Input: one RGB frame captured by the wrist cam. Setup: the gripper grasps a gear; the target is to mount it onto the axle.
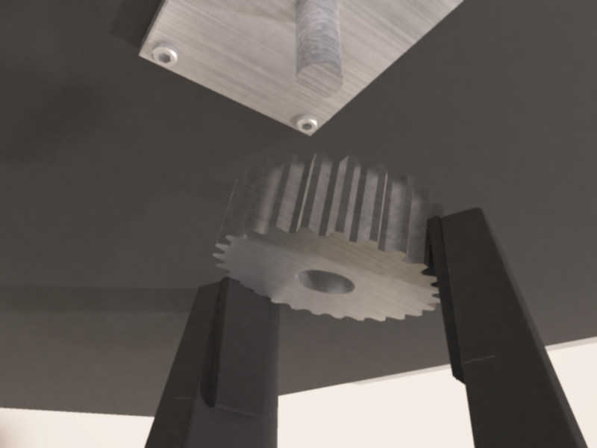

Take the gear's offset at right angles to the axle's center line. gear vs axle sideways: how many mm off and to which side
2.4 mm, right
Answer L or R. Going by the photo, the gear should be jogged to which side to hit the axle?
L
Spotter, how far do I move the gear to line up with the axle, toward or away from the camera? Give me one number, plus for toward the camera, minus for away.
+3.7 mm
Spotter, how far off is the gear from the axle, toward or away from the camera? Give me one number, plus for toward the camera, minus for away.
-3.7 mm
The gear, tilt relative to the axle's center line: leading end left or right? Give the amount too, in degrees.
Right, 11°
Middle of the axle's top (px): (319, 81)
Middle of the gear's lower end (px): (336, 219)
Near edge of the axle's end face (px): (318, 63)
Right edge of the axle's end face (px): (343, 80)
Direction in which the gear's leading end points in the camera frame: [0.20, -0.87, 0.46]
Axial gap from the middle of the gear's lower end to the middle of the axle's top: 32.0 mm
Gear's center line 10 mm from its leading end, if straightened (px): (338, 268)
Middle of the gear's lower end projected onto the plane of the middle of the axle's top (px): (330, 93)
